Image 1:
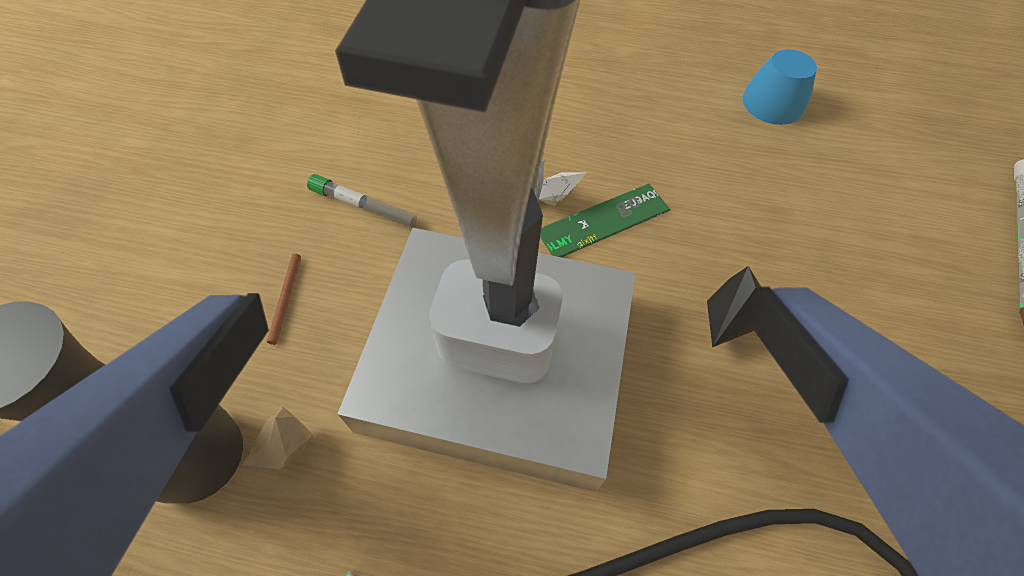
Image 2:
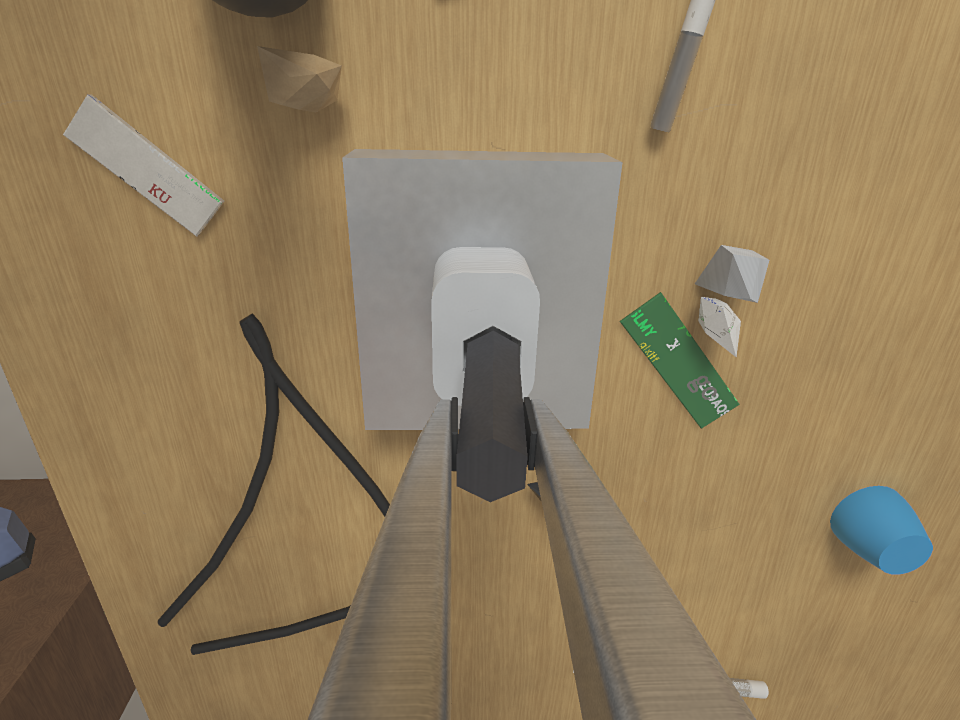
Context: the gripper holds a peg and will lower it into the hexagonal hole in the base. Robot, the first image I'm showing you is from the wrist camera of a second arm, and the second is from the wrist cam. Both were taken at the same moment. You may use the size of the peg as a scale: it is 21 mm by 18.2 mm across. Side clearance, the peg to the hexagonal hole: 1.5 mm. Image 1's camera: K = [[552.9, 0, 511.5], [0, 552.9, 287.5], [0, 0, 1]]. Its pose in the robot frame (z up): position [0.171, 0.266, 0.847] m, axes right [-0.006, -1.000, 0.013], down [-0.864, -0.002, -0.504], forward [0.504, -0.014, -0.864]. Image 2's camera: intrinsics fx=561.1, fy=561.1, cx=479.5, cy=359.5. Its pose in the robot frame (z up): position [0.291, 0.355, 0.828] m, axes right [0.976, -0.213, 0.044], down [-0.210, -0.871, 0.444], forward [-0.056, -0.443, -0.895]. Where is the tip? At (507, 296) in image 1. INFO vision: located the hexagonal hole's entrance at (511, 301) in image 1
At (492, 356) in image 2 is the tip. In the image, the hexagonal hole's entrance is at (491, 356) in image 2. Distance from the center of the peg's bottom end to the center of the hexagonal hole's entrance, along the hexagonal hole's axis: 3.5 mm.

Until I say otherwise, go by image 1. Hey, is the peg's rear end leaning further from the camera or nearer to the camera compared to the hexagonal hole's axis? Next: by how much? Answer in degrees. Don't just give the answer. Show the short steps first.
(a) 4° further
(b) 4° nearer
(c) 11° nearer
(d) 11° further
Tip at (507, 296)
10 mm back along its center line: (507, 286)
If it were straight, that would be at (507, 284)
The difference has a component of 1.5 px nearer to the camera
At about 2.14 px/mm, that's 1.5 / 2.14 = 0.7 mm
Its rear end leans asin(0.7 / 10) = 4° that way, so its tip points further from the camera
Answer: b
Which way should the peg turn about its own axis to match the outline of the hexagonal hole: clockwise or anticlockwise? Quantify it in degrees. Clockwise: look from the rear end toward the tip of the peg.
0°
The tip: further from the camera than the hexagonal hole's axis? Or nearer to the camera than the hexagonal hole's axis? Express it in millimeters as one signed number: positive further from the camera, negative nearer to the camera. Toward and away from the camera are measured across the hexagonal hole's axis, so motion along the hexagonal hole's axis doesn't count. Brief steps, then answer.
Image 1: tip at (507, 296), hexagonal hole at (511, 301)
Image 2: tip at (492, 356), hexagonal hole at (491, 356)
Let g be the gap along the axis, d the offset away from image 1's camera, and s the offset to the right in image 1
s ≈ -1.7 mm
In image 1 it looks 2.0 mm out along the axis: 0.48 g + 0.88 d + 0.01 s = 2.0
In image 2 it looks 0.2 mm across the axis (right is positive): 1.0 d + 0.06 s = 0.2
Solving: g = 3.6 mm, d = 0.3 mm
Answer: 0.3
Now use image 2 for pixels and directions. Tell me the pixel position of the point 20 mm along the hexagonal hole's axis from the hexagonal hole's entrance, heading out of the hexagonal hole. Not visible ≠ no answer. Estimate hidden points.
(495, 382)
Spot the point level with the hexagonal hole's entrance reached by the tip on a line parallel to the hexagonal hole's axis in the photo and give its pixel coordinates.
(491, 352)
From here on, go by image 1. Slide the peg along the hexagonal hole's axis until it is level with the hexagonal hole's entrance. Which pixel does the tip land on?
(507, 300)
